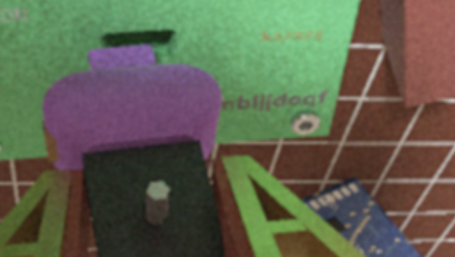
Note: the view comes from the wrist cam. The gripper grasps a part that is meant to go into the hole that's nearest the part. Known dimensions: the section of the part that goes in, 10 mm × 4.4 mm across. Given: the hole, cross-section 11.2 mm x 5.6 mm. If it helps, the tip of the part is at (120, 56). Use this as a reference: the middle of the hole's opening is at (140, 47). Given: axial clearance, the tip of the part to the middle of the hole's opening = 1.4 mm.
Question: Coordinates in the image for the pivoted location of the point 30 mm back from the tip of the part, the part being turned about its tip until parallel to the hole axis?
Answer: (133, 218)
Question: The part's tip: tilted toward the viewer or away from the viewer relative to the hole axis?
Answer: Toward
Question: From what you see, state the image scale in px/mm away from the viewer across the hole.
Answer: 4.8
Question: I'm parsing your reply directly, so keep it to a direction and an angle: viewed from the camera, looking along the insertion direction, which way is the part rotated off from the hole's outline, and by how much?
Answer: clockwise 4°
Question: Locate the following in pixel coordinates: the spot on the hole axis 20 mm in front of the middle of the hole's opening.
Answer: (150, 148)
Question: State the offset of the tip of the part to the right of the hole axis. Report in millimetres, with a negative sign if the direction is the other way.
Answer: -3.3
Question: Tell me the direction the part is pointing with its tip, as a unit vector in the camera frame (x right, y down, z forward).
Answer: [-0.23, -0.89, 0.40]
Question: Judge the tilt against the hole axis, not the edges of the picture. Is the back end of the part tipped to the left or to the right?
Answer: right
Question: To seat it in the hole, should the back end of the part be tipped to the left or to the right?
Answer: left
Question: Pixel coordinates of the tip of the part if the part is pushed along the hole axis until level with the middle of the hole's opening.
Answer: (119, 50)
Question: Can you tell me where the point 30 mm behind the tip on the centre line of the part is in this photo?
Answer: (154, 224)
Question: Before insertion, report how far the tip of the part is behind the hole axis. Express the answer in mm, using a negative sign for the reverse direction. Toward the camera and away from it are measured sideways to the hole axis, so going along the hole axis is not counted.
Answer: +0.4
